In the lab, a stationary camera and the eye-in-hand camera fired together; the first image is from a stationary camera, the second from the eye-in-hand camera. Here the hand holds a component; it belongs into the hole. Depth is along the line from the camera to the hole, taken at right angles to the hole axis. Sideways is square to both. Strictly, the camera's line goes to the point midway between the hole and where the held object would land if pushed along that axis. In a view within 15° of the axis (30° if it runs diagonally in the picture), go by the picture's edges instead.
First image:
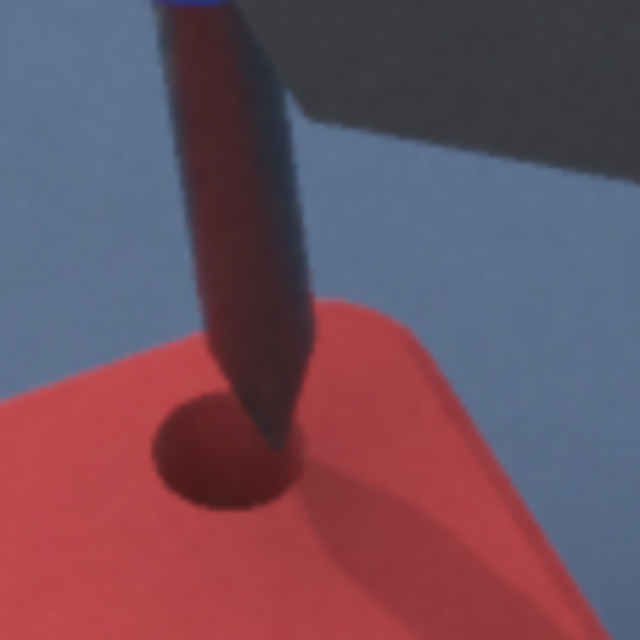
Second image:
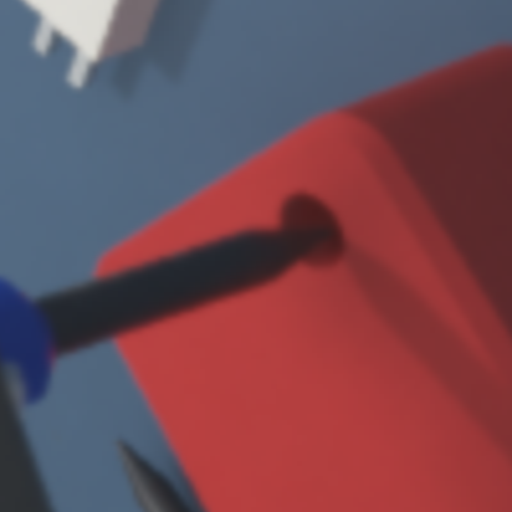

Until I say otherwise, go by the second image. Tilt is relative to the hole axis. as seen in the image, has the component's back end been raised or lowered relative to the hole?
it's been raised.
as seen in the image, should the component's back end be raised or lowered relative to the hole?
it should be lowered.
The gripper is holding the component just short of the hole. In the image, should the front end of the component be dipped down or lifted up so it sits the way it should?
up
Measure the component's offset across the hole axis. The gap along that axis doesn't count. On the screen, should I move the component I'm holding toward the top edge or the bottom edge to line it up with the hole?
top
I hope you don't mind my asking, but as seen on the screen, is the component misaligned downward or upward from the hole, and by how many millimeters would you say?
Downward, 0.8 mm
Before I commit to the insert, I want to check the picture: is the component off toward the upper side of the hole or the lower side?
It's off toward the lower side in the picture.
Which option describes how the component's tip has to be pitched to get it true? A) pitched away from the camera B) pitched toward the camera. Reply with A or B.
A
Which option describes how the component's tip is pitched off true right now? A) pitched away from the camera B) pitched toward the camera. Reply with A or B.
B
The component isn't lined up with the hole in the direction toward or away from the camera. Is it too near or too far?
Too near
